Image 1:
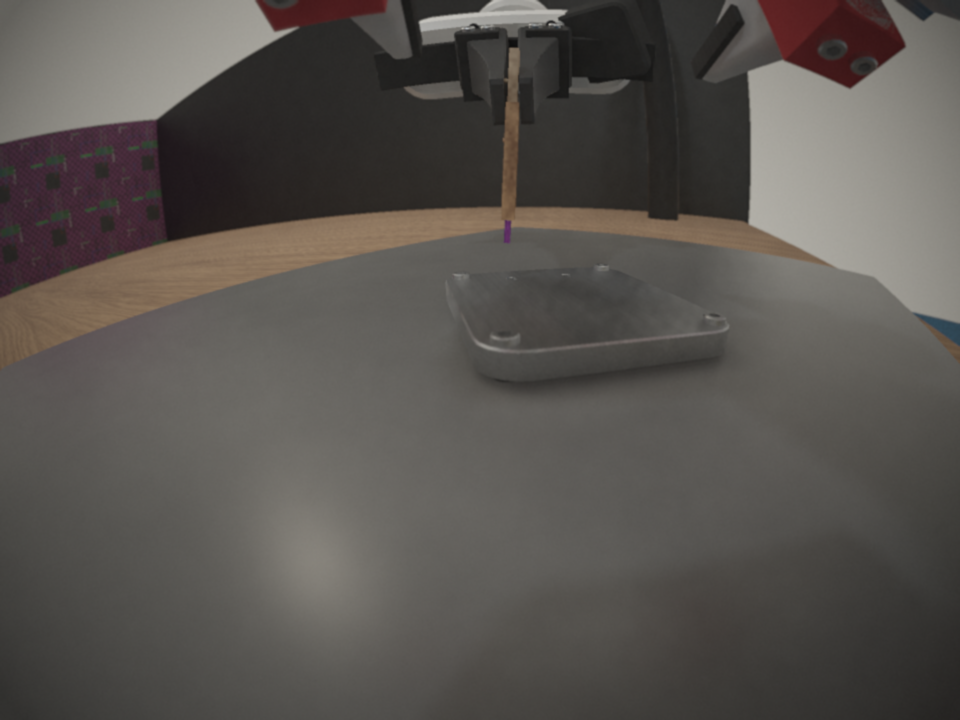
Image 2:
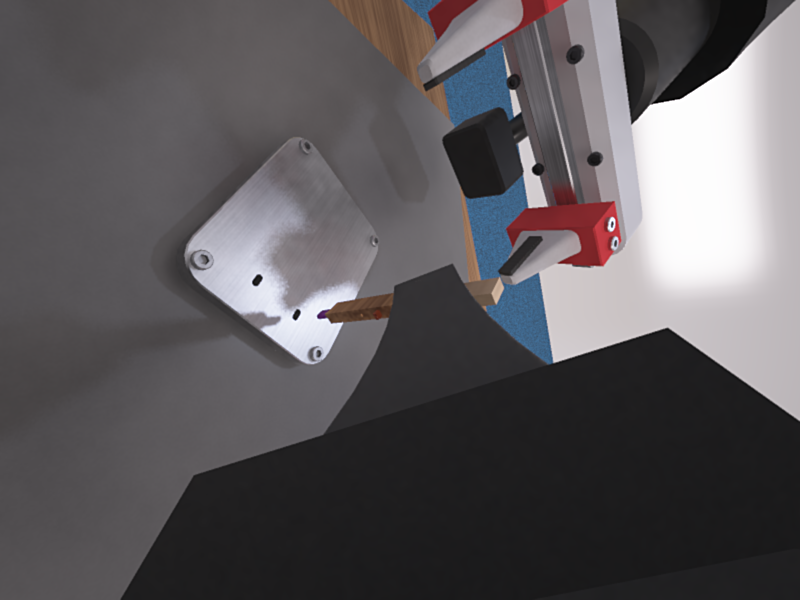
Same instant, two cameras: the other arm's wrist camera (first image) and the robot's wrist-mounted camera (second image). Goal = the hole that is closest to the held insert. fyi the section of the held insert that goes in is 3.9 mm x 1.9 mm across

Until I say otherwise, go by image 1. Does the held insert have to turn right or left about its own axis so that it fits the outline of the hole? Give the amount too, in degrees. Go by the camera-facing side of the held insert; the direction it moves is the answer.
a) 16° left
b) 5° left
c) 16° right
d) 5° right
c

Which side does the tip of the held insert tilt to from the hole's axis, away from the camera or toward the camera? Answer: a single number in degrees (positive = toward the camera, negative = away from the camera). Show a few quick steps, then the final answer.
If it were straight, the held insert would be seen about 83° from end-on
It's seen about 86° from end-on
Its tail end leans 86 - 83 = 3° away from the camera, so its tip points toward the camera
=> +3

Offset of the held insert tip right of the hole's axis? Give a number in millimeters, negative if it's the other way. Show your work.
Tip at (507, 242), hole at (511, 278)
Gap along the axis ≈ 11.2 mm
Pushed straight in, it lands at (507, 278)
Its miss has a component of 3.5 px left
Scale that way ≈ 3.25 px/mm
Offset = 3.5 / 3.25 = 1.1 mm
=> -1.1
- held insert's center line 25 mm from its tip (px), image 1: (510, 161)
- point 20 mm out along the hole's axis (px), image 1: (509, 214)
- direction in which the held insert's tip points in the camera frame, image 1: [-0.04, 0.94, 0.34]
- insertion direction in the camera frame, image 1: [0.04, 0.92, 0.39]
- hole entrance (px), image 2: (296, 314)
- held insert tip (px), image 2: (320, 314)
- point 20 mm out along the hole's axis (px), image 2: (337, 310)
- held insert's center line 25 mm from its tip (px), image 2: (375, 307)
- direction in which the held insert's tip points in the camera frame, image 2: [-0.76, 0.12, 0.64]
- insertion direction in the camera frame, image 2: [-0.82, 0.10, 0.57]
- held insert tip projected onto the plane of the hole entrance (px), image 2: (298, 316)
